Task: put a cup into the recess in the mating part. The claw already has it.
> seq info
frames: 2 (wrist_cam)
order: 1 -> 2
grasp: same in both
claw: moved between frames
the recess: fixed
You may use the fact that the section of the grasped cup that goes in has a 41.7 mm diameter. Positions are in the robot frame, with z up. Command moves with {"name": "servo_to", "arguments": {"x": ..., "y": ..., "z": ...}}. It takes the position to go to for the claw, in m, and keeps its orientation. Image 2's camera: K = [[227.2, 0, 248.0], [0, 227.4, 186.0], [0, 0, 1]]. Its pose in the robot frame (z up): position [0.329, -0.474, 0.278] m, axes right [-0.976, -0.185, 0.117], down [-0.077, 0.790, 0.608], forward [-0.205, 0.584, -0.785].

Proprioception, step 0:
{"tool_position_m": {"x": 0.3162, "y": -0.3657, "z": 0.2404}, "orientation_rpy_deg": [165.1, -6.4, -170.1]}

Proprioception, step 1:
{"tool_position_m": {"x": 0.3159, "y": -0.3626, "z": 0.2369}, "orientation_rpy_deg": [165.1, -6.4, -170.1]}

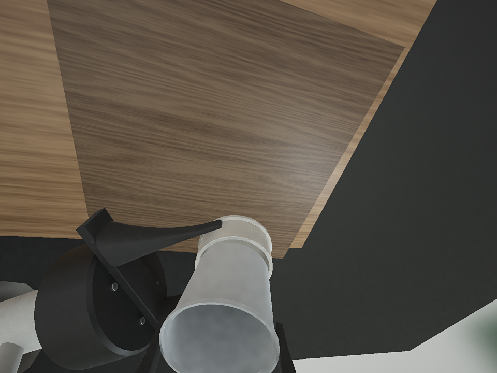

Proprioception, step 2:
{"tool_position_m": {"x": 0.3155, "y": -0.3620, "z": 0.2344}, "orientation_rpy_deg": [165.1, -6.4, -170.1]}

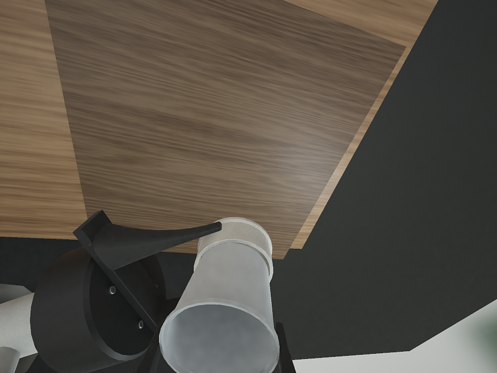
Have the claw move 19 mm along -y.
{"name": "servo_to", "arguments": {"x": 0.3155, "y": -0.3810, "z": 0.2344}}
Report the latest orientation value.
[165.1, -6.4, -170.1]
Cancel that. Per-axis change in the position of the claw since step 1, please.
{"x": -0.0004, "y": 0.0006, "z": -0.0025}
